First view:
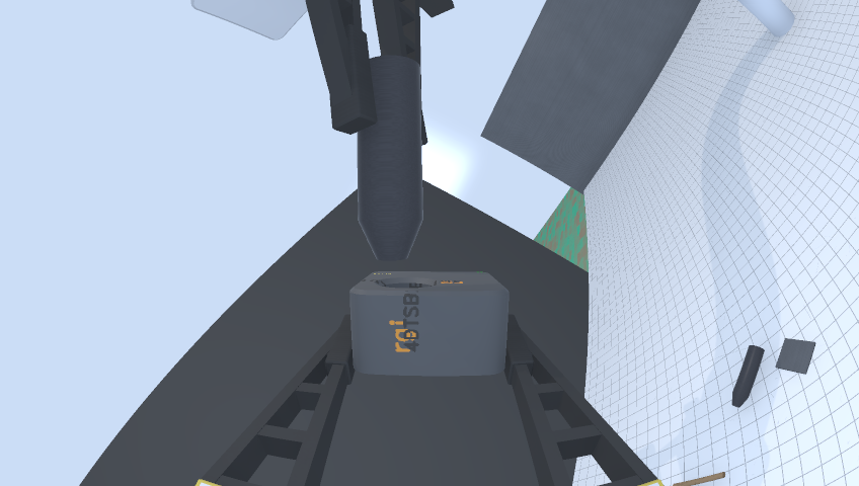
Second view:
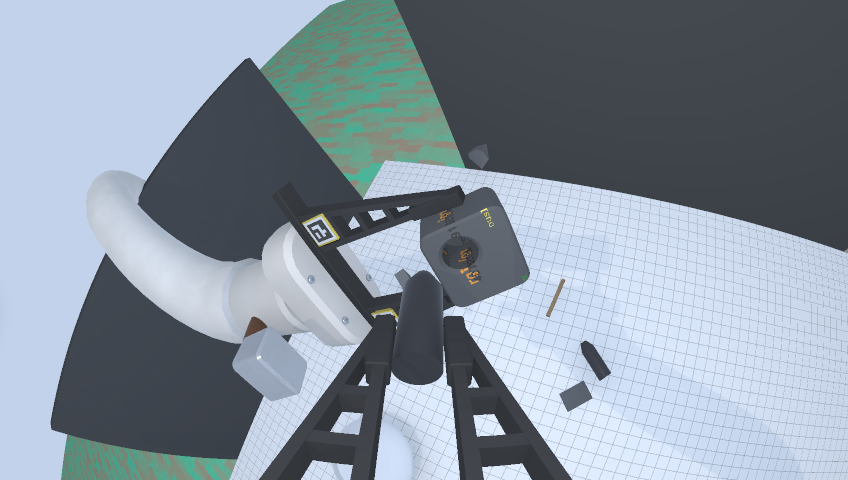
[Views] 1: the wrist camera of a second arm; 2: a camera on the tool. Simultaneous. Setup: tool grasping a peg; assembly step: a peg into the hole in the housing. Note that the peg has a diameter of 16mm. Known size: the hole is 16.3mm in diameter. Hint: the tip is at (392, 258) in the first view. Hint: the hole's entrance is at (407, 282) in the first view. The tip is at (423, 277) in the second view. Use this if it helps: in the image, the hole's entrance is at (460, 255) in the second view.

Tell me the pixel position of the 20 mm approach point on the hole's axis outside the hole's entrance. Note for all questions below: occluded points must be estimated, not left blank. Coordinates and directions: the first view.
(406, 215)
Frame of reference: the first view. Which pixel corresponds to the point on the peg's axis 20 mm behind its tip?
(389, 177)
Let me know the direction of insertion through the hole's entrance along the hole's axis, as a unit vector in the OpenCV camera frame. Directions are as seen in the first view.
[0.00, 1.00, 0.05]
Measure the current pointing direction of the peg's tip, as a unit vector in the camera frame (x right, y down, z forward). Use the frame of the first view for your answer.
[0.02, 1.00, 0.08]
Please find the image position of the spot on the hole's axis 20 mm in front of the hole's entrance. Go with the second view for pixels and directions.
(465, 282)
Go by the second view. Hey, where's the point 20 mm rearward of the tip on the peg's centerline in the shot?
(421, 308)
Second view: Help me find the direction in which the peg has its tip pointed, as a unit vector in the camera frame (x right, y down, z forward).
[0.04, -0.48, 0.88]
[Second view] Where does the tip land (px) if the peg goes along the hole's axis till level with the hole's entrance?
(423, 266)
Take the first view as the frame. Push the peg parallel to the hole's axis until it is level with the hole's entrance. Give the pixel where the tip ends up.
(392, 293)
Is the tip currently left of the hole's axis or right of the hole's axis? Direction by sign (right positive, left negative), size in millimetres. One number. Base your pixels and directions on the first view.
-4.0
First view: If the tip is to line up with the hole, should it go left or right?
Right
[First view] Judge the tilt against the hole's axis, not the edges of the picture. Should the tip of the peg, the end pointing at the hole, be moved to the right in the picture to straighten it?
No
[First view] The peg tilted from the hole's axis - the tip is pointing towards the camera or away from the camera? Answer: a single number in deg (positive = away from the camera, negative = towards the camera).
2
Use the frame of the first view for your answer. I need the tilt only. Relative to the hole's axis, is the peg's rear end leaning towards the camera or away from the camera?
Towards
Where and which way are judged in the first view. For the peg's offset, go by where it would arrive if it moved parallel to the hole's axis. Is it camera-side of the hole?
Yes.
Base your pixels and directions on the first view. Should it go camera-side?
No.
